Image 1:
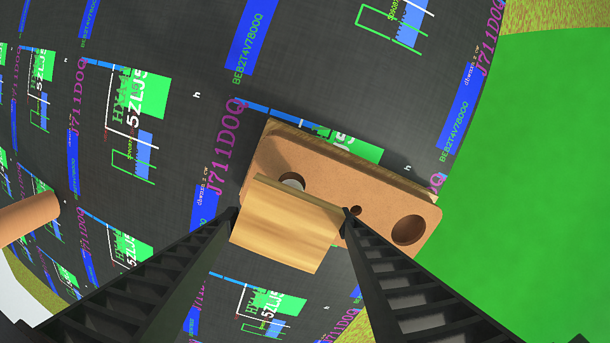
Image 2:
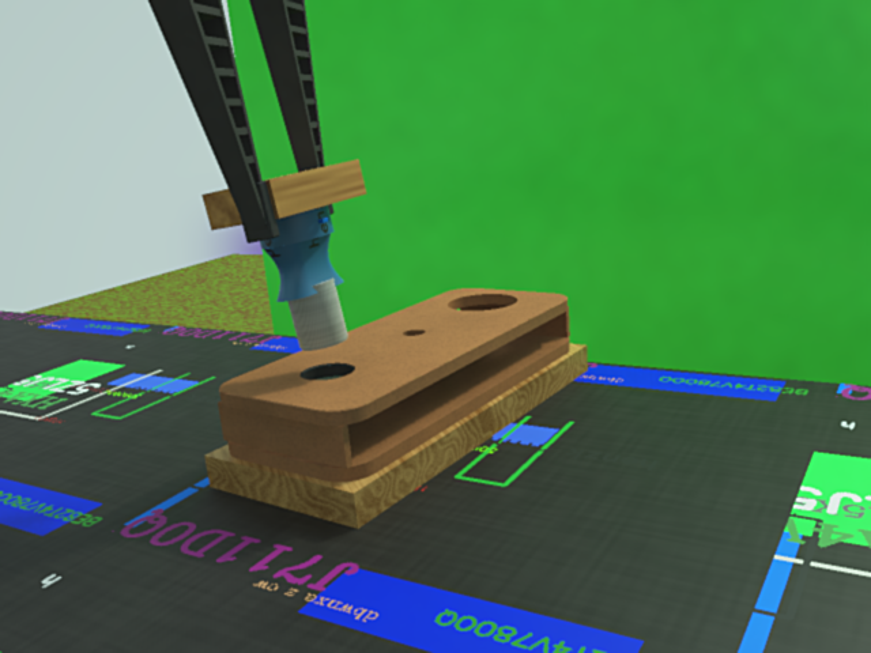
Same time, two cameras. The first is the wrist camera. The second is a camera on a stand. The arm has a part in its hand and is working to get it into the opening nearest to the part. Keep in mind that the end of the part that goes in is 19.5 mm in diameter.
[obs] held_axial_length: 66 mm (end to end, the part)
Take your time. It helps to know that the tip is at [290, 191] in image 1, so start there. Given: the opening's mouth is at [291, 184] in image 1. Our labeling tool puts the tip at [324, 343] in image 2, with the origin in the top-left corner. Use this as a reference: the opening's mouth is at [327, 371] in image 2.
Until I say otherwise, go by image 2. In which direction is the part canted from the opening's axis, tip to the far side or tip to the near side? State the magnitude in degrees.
near side, 4 deg
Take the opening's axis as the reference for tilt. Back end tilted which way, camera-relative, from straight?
Away from the camera.
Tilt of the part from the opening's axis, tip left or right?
right
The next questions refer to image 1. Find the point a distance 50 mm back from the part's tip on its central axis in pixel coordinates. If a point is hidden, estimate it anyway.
[287, 217]
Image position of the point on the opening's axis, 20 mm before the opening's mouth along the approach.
[289, 196]
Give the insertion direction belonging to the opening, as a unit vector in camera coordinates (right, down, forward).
[0.02, -0.33, 0.95]
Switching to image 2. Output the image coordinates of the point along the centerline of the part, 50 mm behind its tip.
[292, 219]
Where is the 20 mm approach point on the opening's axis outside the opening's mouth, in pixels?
[321, 323]
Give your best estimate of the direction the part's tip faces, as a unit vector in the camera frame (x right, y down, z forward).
[0.21, 0.95, 0.23]
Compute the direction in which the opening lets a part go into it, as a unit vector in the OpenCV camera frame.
[0.09, 0.96, 0.28]
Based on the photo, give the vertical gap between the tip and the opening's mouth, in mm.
12 mm
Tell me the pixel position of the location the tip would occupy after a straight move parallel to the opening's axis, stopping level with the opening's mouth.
[327, 371]
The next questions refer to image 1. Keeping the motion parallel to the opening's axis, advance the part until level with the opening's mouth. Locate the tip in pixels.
[291, 185]
